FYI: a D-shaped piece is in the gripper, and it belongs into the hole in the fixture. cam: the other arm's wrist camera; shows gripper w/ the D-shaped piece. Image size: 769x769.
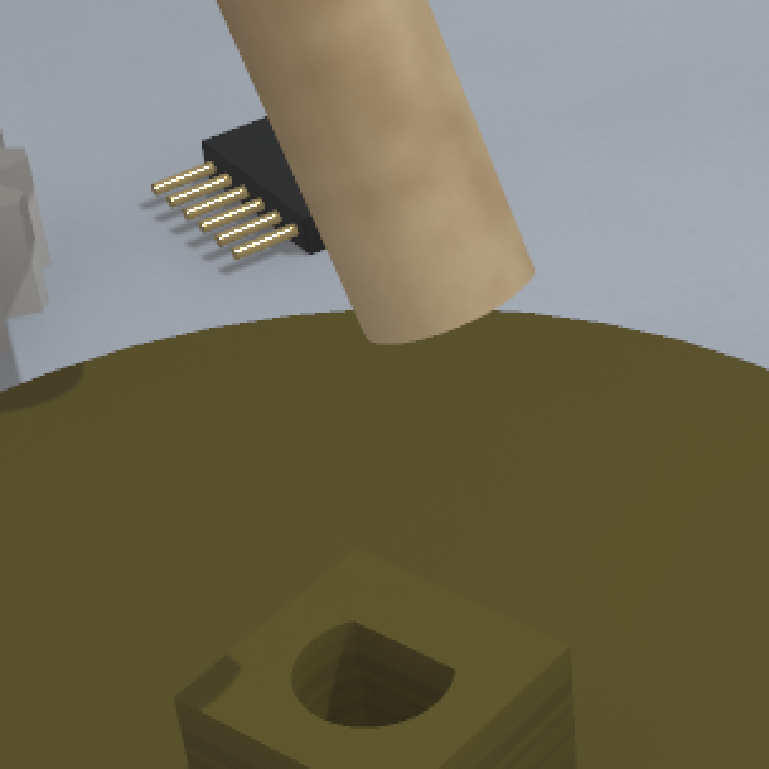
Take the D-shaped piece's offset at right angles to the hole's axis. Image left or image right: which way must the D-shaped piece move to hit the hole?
Image left
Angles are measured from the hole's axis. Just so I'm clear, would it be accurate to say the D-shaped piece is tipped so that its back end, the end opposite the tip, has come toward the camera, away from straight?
No
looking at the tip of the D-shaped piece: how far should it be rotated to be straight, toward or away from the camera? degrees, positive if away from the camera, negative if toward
+15°
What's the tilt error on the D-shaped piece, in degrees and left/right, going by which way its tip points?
17° right
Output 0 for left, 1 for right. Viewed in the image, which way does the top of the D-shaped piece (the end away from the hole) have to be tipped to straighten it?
1
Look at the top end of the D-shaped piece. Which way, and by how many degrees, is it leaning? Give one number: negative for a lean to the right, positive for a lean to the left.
+17°
